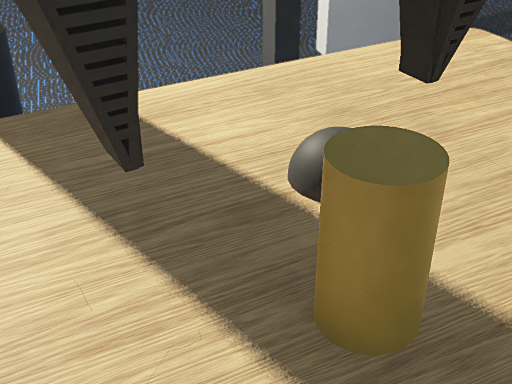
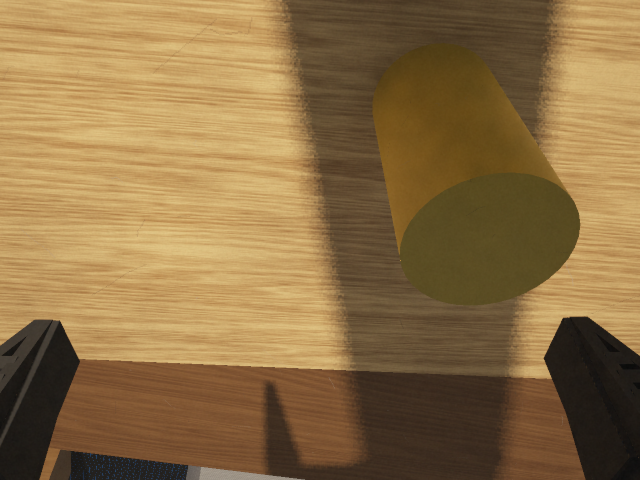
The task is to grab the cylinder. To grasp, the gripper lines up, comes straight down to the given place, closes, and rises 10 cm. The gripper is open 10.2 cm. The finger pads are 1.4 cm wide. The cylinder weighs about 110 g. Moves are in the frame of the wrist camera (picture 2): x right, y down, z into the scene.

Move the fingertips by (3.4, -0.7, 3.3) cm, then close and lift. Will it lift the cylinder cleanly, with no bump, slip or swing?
No.
